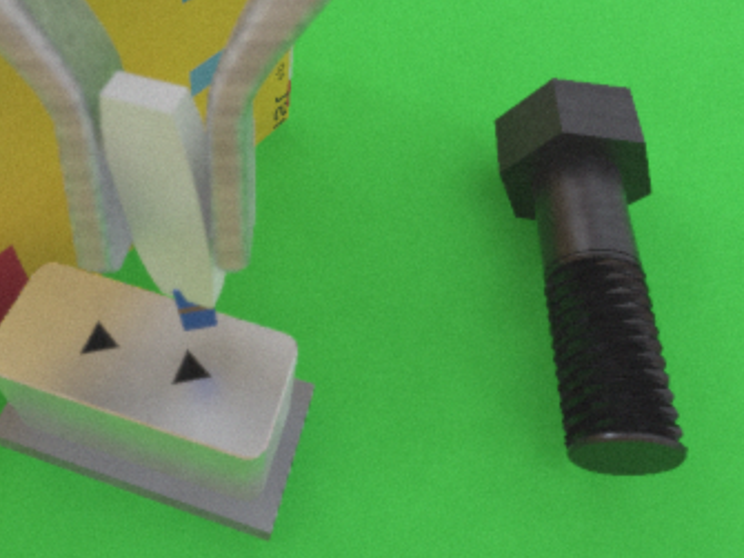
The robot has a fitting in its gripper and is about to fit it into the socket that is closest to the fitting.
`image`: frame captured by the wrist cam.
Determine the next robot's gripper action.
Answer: Tilt the fitting's rear end 3° right, pivoting on its lower end. Move the fitting 2.5 mm left and 3.1 mm towards the camera. Then guide it straight in.
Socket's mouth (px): [190, 369]
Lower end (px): [200, 321]
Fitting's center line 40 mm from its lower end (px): [156, 141]
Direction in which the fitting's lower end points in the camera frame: [0.00, 0.60, 0.80]
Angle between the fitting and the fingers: 27°
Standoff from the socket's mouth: 9.5 mm
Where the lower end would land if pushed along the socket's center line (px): [203, 349]
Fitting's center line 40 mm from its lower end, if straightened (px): [179, 135]
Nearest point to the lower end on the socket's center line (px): [186, 343]
